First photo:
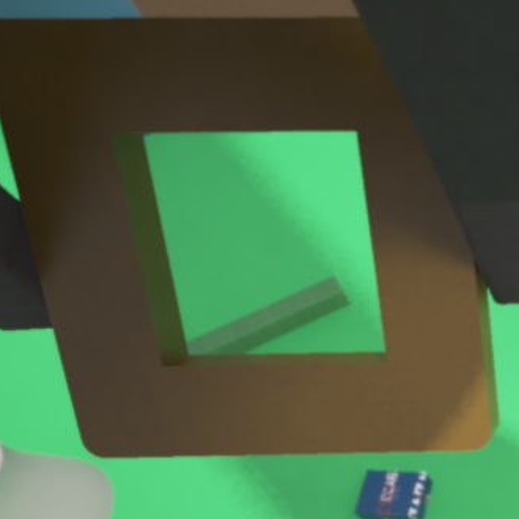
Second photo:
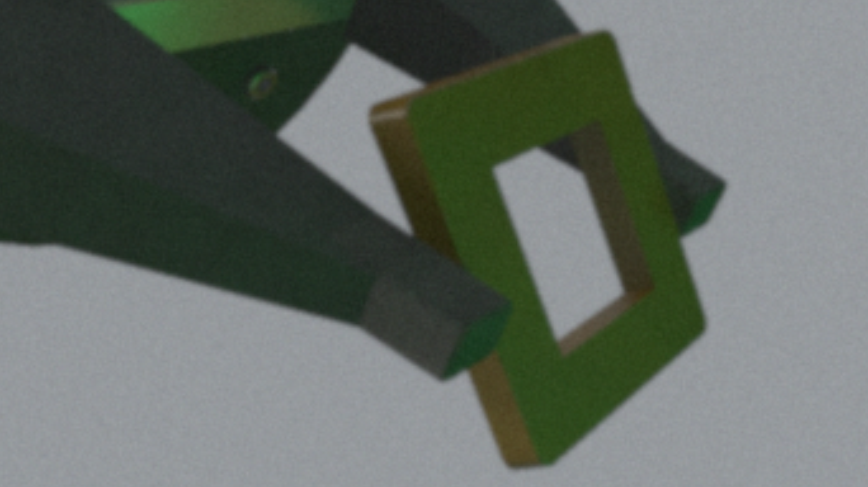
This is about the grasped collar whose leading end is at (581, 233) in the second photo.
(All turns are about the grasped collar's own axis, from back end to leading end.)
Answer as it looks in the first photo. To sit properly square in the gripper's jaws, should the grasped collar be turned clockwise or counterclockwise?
Counterclockwise
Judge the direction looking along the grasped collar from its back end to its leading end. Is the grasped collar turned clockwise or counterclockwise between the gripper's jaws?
Clockwise
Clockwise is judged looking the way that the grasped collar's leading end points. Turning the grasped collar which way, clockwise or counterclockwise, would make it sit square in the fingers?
Counterclockwise
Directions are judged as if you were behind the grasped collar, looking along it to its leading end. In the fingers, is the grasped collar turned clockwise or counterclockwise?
Clockwise
